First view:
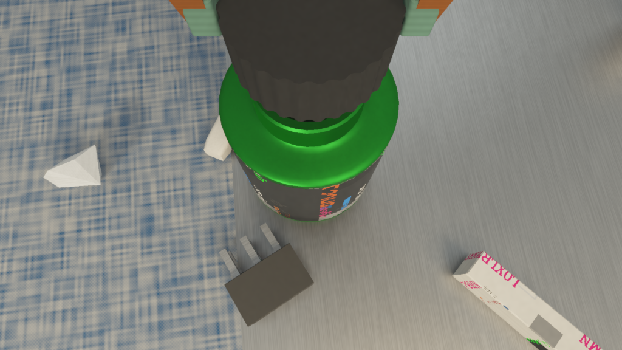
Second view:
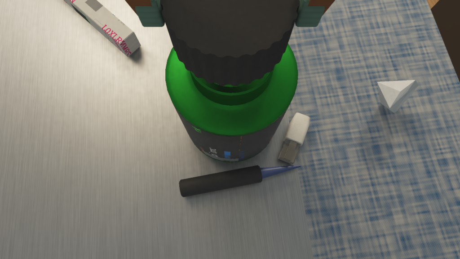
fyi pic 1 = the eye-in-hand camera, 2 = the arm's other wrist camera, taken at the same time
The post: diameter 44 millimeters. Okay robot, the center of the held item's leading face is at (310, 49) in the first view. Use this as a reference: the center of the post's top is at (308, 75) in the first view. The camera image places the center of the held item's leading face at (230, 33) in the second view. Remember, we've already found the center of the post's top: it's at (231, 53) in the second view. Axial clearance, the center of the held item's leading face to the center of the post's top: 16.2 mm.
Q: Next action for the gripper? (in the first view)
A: Shift the held item 0.8 mm to the left. Then slide it straight on.
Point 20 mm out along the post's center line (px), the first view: (308, 42)
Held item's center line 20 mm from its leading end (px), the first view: (310, 6)
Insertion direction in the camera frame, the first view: [0.00, 0.29, 0.96]
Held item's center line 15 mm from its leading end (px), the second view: (230, 9)
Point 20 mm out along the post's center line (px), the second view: (231, 27)
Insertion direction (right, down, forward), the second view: [0.00, 0.29, 0.96]
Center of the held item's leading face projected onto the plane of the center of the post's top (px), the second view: (230, 53)
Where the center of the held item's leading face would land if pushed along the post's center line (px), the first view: (310, 76)
